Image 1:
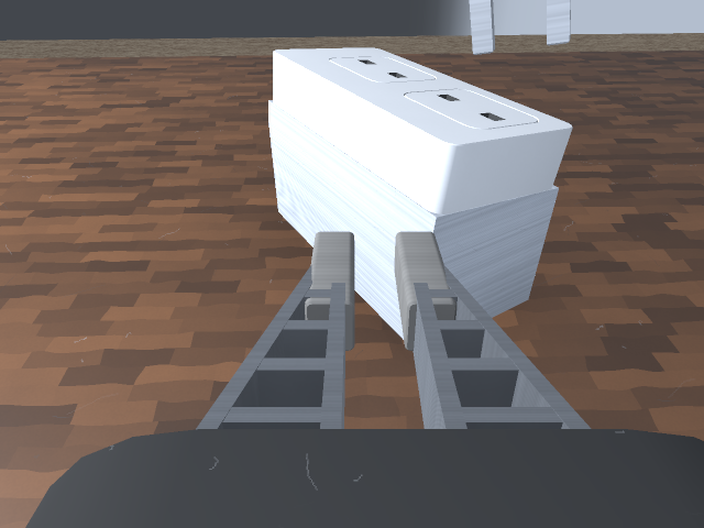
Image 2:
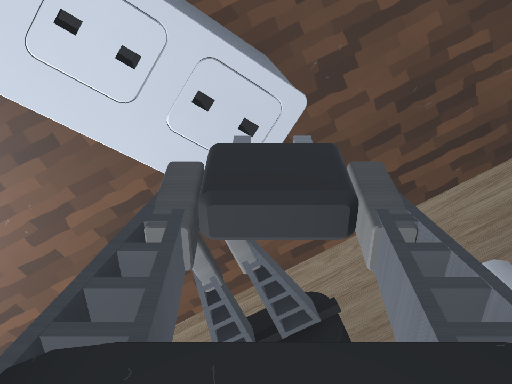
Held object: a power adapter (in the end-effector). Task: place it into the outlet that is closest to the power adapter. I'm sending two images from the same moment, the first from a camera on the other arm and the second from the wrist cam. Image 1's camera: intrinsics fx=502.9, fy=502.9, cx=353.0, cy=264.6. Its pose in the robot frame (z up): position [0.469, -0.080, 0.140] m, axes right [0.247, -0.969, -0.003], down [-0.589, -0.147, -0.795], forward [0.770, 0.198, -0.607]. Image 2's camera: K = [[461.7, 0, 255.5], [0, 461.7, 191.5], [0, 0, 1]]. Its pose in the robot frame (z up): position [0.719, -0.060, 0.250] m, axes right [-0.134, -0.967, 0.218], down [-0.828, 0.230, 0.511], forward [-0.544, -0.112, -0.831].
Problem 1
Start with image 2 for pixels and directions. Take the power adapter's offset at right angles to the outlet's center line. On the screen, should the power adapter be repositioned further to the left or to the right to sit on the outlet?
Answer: It should be repositioned further to the left.
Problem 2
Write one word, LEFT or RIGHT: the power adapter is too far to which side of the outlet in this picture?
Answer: RIGHT
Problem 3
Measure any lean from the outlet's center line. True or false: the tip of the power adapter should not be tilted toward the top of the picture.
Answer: True
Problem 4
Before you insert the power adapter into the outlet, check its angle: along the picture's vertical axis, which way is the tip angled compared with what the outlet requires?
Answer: Up
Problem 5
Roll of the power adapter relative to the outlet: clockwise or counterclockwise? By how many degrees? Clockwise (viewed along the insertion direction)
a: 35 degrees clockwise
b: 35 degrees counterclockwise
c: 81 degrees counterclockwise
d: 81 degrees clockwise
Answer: b
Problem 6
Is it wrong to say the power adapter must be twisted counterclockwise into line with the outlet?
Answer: Yes
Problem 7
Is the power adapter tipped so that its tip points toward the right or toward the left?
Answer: Its tip points toward the right.
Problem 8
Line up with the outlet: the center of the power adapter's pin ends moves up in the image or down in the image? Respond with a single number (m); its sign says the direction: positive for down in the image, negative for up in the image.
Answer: -0.0046
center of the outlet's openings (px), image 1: (469, 106)
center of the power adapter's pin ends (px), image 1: (520, 48)
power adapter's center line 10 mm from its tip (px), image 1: (519, 12)
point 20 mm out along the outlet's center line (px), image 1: (483, 45)
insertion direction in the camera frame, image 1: [-0.10, 0.83, 0.55]
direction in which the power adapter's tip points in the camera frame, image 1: [0.19, 0.84, 0.50]
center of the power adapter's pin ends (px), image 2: (272, 140)
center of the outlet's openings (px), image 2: (226, 114)
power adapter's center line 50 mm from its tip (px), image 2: (277, 212)
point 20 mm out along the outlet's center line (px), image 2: (239, 129)
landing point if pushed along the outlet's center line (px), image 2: (255, 123)
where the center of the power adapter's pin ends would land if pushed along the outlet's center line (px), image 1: (502, 117)
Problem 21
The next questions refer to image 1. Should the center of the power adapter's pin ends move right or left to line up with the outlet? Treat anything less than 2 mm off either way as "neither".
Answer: left
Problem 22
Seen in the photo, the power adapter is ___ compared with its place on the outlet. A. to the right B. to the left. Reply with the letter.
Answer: A
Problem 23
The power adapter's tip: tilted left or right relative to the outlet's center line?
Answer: right
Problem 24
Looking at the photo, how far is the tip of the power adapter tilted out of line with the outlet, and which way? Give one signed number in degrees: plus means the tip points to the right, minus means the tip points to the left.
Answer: 17°
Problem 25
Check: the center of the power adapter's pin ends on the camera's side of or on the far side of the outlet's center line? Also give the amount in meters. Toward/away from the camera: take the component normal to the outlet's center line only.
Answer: camera's side, 0.0061 m
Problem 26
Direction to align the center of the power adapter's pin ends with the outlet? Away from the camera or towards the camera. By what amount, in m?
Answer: away, 0.0061 m
